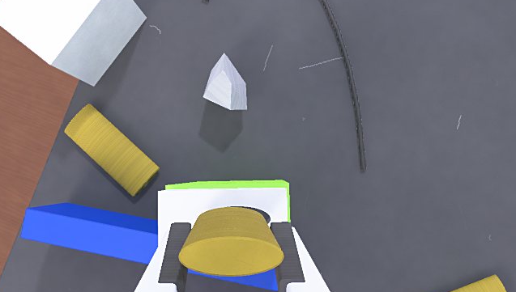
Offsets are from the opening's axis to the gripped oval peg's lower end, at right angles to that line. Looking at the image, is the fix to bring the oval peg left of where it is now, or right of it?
The fix is to bring it right.
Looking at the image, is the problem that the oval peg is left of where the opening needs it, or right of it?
It's left of it.
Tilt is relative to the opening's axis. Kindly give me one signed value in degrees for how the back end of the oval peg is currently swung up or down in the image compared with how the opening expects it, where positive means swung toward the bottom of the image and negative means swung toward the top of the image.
+2°
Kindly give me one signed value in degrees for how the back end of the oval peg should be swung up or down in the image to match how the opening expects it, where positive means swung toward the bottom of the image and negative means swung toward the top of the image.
-2°
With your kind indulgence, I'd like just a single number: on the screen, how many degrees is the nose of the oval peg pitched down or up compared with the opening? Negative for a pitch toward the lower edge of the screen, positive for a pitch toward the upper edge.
+2°
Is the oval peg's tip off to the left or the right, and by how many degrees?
The left, 5°
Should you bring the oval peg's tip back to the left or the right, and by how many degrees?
The right, 5°
